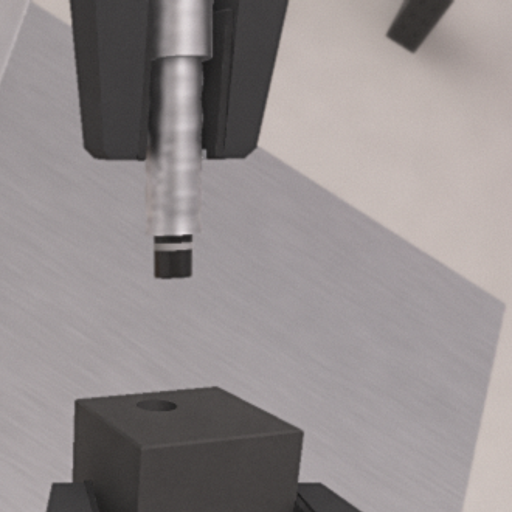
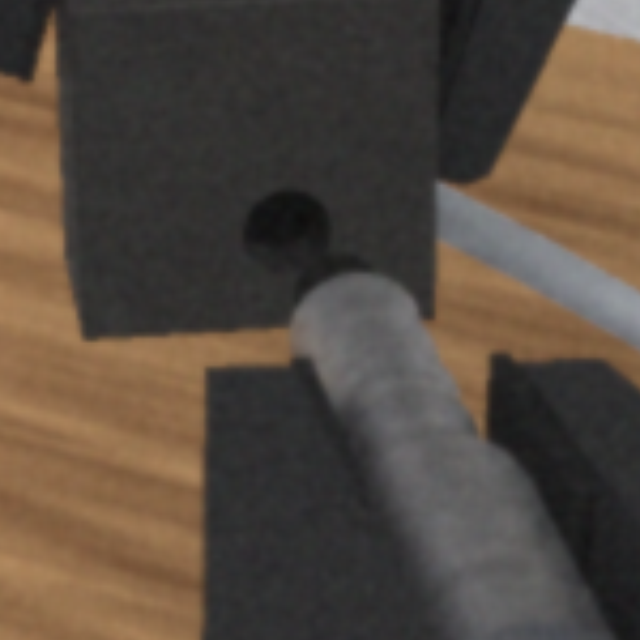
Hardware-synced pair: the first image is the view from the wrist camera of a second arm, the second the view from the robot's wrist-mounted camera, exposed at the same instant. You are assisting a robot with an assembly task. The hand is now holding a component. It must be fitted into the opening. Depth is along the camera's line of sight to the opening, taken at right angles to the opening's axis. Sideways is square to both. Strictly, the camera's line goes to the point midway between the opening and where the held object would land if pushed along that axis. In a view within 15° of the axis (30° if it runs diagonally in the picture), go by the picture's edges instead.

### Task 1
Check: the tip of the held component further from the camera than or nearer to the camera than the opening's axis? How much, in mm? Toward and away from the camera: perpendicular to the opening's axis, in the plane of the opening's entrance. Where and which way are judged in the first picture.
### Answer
2.0 mm nearer
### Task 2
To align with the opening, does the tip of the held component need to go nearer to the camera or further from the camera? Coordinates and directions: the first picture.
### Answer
Further
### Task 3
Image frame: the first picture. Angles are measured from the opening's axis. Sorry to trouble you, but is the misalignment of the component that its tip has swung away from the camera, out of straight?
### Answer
No
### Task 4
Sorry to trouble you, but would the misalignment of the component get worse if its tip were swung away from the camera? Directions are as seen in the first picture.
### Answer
No
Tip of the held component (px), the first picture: [173, 277]
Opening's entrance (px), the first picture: [156, 405]
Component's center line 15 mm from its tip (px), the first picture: [173, 144]
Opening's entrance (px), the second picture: [287, 232]
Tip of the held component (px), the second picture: [335, 291]
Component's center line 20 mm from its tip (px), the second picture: [420, 478]
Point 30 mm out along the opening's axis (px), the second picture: [382, 430]
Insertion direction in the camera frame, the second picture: [-0.05, -0.34, 0.94]
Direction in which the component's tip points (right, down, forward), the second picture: [-0.07, -0.42, 0.90]
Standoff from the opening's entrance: 16.6 mm
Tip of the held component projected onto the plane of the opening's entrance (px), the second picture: [287, 196]
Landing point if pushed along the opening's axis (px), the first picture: [164, 410]
